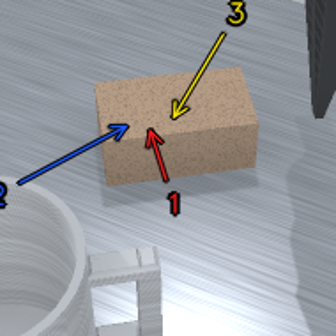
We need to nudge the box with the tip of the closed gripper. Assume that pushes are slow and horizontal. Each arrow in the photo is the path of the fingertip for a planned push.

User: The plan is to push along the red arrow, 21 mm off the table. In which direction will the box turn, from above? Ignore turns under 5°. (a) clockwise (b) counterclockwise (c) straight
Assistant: a
